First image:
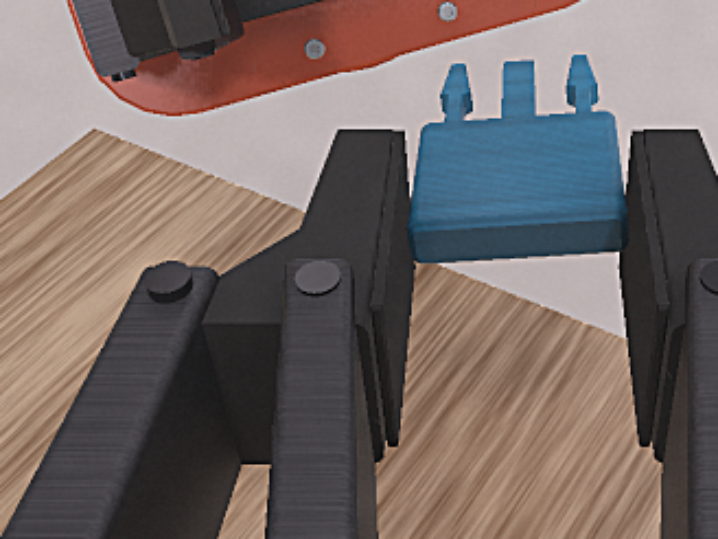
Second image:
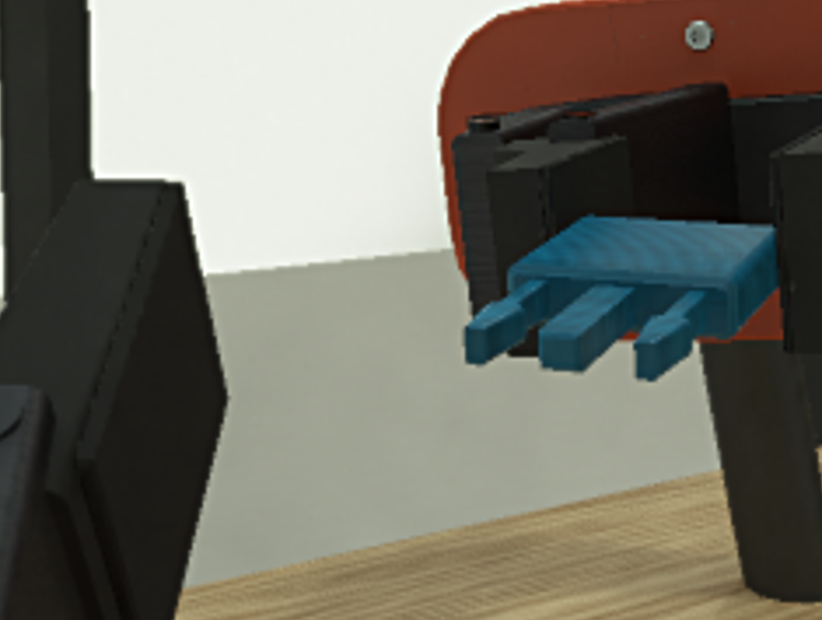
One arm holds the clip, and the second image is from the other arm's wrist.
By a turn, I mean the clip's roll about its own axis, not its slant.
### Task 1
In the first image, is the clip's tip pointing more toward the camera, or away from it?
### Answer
Away

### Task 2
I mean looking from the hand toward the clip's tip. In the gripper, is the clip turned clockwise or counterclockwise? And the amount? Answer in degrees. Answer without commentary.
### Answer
Counterclockwise, 5°
